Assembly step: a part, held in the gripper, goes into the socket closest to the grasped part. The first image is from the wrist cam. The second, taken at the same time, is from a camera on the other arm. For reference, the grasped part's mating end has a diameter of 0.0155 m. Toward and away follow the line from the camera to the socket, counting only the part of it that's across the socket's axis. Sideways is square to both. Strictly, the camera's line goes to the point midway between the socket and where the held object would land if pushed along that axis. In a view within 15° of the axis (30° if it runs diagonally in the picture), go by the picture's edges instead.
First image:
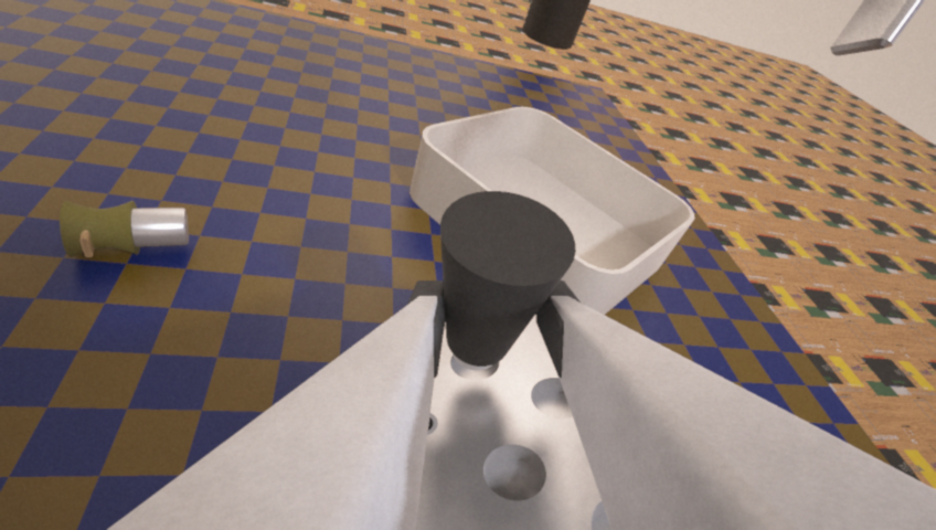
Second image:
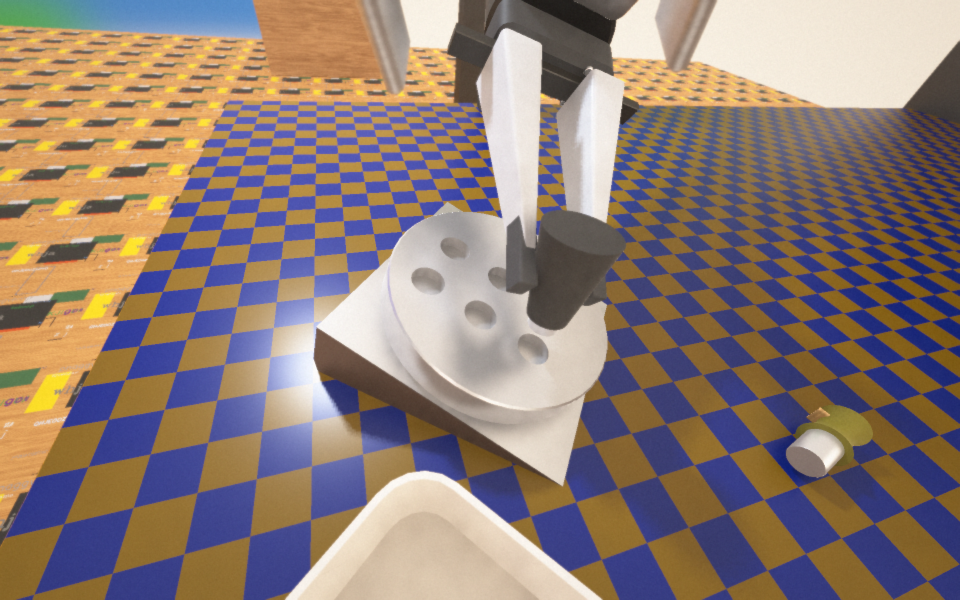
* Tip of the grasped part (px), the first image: [474, 350]
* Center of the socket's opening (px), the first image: [474, 362]
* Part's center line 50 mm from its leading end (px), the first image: [506, 240]
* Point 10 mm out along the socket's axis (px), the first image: [475, 340]
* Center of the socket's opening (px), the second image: [533, 348]
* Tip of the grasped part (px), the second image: [542, 325]
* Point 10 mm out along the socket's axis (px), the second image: [543, 338]
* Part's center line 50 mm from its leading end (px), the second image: [581, 235]
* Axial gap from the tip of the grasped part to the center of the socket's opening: 11 mm
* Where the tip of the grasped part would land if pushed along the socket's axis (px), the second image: [531, 337]
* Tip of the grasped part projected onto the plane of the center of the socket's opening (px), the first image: [474, 375]

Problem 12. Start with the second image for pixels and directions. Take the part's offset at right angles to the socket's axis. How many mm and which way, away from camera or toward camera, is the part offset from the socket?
5 mm away from the camera.

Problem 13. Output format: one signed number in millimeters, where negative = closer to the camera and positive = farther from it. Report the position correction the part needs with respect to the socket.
-5

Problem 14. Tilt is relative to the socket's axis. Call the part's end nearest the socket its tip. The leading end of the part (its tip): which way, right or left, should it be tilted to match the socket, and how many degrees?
Left, 16°

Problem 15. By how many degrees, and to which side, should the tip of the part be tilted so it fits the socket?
16° to the left

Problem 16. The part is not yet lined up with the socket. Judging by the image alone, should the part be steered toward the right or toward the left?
Toward the right

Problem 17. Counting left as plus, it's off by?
5 mm

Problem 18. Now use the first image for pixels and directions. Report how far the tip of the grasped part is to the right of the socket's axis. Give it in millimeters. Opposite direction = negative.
0

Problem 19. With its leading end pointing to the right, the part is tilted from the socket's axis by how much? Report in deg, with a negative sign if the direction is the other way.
-9

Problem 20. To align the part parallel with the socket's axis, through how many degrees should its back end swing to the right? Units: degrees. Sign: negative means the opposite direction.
-9
